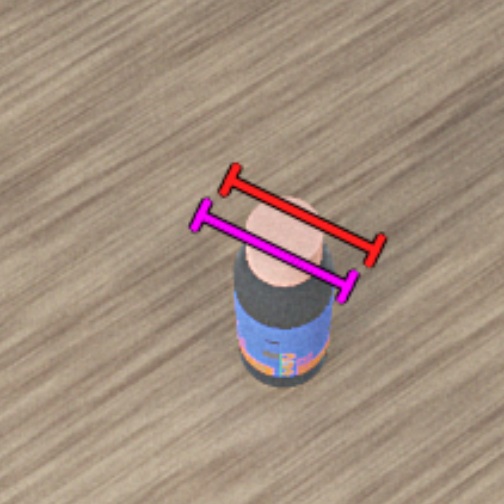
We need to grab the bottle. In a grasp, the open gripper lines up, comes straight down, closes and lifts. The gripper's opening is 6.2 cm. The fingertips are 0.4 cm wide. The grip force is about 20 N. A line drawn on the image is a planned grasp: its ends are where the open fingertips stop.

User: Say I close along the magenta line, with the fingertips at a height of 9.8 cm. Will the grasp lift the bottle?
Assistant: Yes
